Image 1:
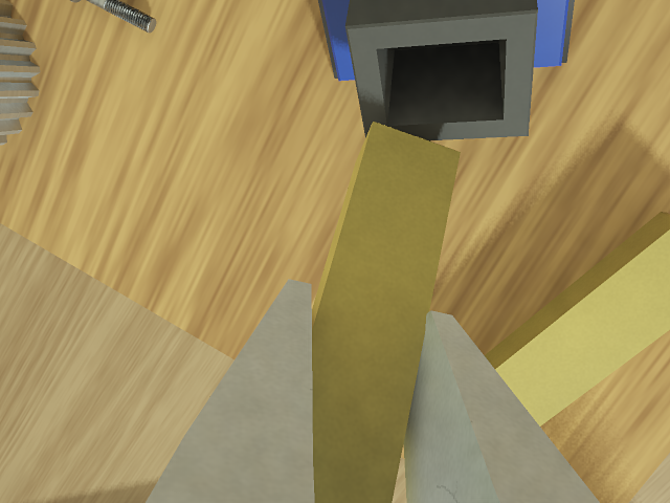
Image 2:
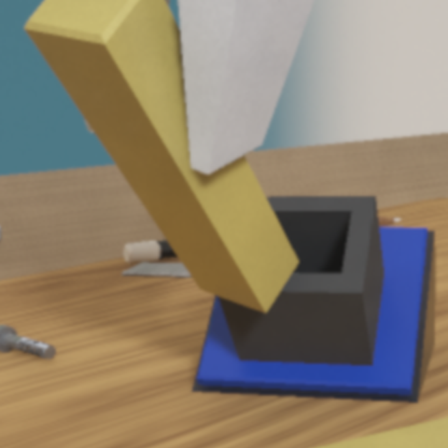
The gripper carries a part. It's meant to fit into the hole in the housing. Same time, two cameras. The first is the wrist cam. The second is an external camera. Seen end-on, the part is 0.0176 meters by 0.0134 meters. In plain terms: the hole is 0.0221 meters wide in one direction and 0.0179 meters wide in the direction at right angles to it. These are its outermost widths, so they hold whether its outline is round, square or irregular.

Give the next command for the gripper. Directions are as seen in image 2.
Tilt the part's rear end 10° right, pivoting on its tip. Roll it 24° counterclockwise, as seen from its rear end. Shift the part 11.6 mm right and 10.1 mm to the far side. Then push it straight in.
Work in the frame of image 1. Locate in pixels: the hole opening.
(442, 85)
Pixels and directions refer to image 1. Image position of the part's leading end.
(406, 154)
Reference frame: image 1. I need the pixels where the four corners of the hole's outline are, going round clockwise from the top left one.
(376, 49), (506, 39), (503, 119), (387, 126)
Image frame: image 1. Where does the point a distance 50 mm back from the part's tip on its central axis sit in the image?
(347, 392)
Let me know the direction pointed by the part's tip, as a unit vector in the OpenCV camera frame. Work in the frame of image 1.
[0.24, -0.83, 0.50]
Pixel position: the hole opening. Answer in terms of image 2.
(296, 241)
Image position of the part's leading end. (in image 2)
(250, 278)
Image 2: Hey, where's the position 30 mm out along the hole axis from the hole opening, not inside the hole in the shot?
(274, 138)
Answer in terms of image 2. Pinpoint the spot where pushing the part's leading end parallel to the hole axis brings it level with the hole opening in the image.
(253, 288)
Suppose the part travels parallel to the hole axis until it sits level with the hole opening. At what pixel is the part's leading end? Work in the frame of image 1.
(407, 141)
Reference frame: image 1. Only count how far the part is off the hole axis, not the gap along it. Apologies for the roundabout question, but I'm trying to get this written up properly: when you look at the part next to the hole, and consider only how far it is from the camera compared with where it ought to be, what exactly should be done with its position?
Move it closer to the camera
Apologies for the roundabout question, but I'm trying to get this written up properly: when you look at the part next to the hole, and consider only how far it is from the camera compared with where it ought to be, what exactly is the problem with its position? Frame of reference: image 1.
It's too far from the camera
